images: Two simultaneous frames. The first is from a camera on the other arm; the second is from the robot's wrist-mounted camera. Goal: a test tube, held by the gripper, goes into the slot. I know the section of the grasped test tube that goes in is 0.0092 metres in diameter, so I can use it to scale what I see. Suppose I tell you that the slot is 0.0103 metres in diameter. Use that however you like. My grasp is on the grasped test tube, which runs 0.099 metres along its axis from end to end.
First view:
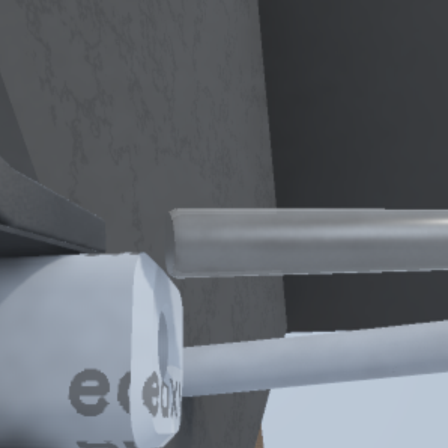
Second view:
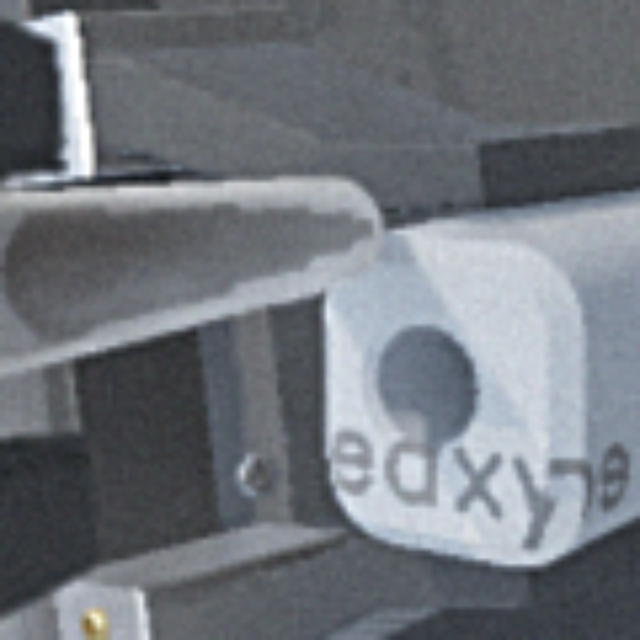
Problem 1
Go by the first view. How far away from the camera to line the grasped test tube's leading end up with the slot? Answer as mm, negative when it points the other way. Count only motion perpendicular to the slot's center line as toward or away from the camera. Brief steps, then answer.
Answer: The first view: leading end at (169, 243), slot at (167, 345)
The second view: leading end at (332, 232), slot at (420, 387)
Let g be the gap along the axis, d the offset away from the first view's camera, and s the offset downward in the first view
s ≈ -14.0 mm
In the first view it looks 0.4 mm out along the axis: 0.98 g + 0.21 d + 0.02 s = 0.4
In the second view it looks 2.8 mm out along the axis: 0.59 g - 0.8 d + 0.11 s = 2.8
Solving: g = 1.6 mm, d = -4.2 mm
Answer: 4.2
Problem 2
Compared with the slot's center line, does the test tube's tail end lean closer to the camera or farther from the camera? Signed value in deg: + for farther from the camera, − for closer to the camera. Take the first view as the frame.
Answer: 22
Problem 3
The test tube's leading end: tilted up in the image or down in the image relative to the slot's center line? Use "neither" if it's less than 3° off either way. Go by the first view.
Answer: neither
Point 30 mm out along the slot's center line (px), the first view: (381, 342)
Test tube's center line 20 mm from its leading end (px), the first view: (306, 241)
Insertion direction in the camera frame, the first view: [-0.99, 0.02, 0.11]
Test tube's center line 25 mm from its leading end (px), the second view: (236, 246)
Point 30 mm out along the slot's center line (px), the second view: (179, 468)
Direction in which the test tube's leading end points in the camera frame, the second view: [0.22, -0.03, 0.97]
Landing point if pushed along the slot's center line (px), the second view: (343, 229)
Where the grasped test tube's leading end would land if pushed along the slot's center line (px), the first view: (157, 244)
